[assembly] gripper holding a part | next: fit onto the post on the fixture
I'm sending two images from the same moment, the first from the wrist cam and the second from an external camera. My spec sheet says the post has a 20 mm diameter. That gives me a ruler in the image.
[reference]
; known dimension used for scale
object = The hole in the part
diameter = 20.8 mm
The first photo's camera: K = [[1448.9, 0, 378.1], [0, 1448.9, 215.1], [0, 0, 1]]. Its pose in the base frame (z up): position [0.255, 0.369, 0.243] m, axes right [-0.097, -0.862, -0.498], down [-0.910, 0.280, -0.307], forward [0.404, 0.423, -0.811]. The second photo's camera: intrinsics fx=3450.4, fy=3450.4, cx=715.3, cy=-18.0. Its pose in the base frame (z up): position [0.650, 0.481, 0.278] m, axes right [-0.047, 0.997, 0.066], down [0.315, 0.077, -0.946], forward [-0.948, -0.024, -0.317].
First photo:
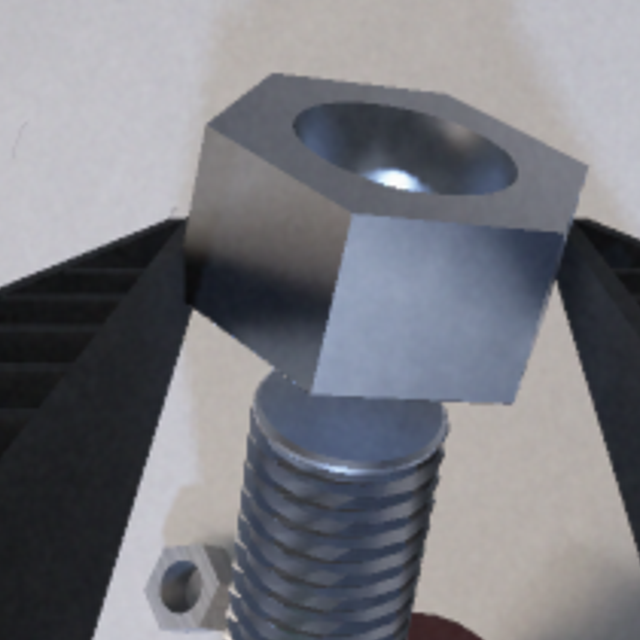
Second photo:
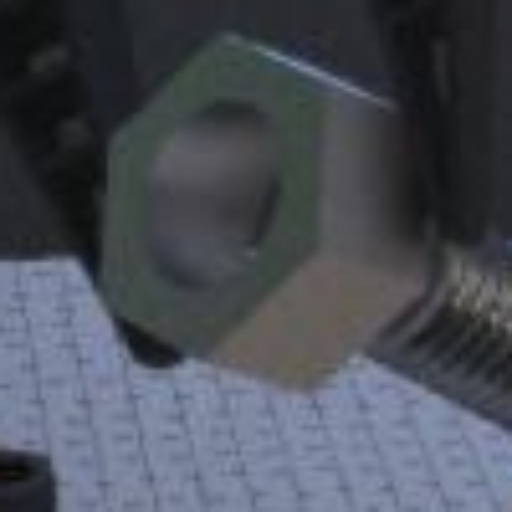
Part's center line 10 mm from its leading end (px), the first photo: x=389, y=215
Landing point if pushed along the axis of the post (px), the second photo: x=380, y=266

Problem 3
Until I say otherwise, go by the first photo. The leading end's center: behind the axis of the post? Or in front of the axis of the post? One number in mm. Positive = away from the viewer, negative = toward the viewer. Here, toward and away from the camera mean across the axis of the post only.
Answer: 0.1
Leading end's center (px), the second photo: x=320, y=233
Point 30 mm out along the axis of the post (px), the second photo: x=205, y=169

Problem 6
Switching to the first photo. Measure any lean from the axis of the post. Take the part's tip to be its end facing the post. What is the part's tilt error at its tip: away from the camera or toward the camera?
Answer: The tip is off by 5° toward the camera.

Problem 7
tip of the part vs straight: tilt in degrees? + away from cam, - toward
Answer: -5°
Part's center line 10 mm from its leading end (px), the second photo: x=256, y=210
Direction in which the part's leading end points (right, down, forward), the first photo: [-0.21, 0.90, 0.38]
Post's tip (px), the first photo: x=351, y=403
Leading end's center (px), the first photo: x=366, y=310
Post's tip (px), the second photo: x=381, y=266
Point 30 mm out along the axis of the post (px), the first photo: x=394, y=127

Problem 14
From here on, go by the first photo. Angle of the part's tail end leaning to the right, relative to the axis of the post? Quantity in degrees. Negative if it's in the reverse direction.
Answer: 4

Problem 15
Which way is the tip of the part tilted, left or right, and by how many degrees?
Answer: Left, 4 degrees
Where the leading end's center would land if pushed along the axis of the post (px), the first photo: x=352, y=403
